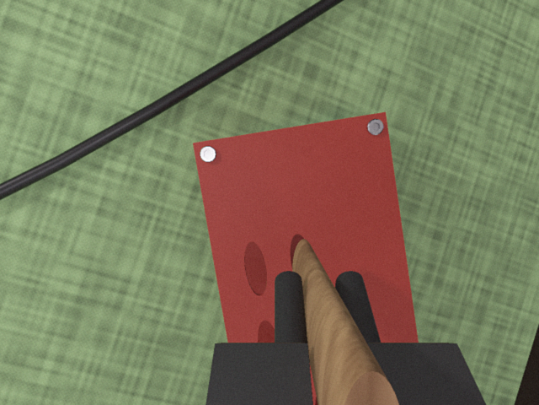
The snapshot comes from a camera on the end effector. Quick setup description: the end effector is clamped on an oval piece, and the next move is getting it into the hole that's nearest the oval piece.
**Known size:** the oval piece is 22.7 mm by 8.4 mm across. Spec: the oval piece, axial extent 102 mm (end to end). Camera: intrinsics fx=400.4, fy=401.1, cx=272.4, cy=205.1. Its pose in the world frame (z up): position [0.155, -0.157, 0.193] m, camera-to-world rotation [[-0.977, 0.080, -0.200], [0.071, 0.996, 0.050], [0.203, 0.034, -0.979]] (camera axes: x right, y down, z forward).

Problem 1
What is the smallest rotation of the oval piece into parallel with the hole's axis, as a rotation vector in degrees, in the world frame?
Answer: [0, -2, 0]
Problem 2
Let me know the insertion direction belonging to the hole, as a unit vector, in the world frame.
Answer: [-0.17, -0.02, -0.99]
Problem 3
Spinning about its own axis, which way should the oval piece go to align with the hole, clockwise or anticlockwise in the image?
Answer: It should go anticlockwise.
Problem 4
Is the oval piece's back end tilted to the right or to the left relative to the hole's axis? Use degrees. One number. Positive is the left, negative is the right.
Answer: +2
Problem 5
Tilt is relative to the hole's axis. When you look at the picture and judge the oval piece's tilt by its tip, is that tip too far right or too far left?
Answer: The tip is too far right.
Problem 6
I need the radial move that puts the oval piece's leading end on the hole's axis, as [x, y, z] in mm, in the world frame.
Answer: [-1.0, 0.7, 0.2]
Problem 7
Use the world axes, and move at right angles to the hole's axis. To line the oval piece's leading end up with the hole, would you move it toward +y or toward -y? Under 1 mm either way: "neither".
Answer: neither
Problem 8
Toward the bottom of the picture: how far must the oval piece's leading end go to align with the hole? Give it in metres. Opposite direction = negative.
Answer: +0.0006
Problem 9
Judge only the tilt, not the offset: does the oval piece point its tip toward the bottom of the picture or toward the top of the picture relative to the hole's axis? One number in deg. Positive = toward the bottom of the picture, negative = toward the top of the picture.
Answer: 0
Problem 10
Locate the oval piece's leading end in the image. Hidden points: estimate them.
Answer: (303, 269)
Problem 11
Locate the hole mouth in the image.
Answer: (301, 261)
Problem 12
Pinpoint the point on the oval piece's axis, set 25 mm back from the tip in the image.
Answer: (310, 287)
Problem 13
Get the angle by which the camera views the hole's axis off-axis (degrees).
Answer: 13
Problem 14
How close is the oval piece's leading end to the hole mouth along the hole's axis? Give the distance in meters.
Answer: Can't tell exactly when looking along the axis: roughly 0.0040 to 0.0210 m. A side view would settle it.
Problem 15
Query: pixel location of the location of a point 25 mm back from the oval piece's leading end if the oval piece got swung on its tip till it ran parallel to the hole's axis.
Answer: (313, 287)
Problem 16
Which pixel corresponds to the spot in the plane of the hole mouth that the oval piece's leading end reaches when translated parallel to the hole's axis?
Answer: (298, 259)
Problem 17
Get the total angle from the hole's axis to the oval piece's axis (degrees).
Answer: 2
